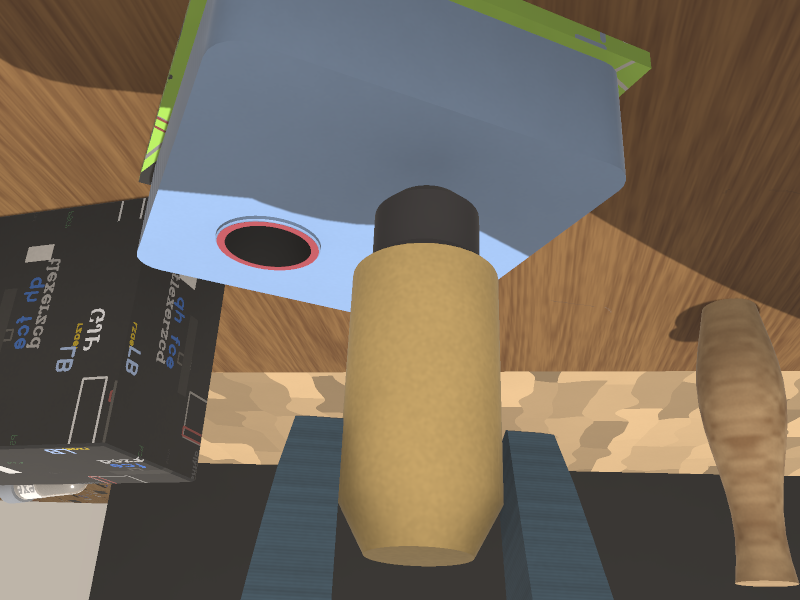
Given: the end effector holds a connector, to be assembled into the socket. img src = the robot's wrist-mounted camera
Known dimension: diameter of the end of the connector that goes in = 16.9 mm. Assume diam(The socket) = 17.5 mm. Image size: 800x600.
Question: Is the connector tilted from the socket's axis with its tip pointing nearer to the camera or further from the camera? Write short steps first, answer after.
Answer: Tip at [427, 206]
50 mm back along its center line: [419, 515]
If it were straight, that would be at [415, 519]
The difference has a component of 4.2 px nearer to the camera
At about 1.54 px/mm, that's 4.2 / 1.54 = 2.7 mm
Its back end leans asin(2.7 / 50) = 3° that way, so its tip points further from the camera
Answer: Further
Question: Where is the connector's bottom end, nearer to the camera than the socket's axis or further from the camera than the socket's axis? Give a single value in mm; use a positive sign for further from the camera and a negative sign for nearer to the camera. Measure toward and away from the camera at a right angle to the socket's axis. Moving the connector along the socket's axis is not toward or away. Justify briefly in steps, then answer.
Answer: Tip at [427, 206], socket at [268, 247]
Gap along the axis ≈ 7.3 mm
Pushed straight in, it lands at [428, 169]
Its miss has a component of 92.7 px nearer to the camera
Scale that way ≈ 2.76 px/mm
Offset = 92.7 / 2.76 = 33.6 mm
Answer: -33.6
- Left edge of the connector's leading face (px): [391, 203]
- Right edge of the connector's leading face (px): [462, 209]
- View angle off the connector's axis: 55°
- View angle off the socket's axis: 63°
